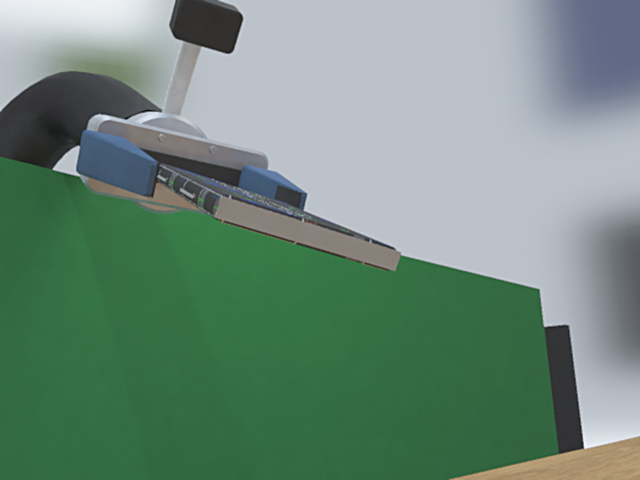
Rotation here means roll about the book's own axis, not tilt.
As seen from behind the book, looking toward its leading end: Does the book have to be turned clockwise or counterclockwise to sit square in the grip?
Clockwise
